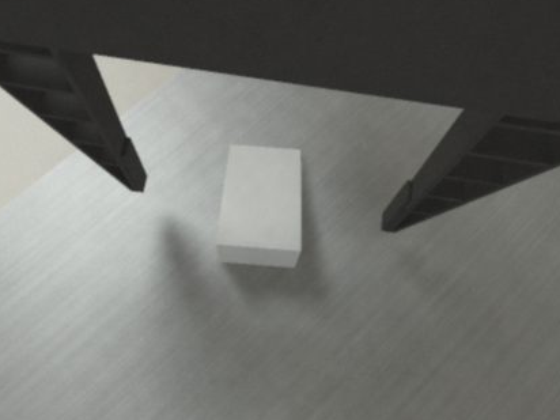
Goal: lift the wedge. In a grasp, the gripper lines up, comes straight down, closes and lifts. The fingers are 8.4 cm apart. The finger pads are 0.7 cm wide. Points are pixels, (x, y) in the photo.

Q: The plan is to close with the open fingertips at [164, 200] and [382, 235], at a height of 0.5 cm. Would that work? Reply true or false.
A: true
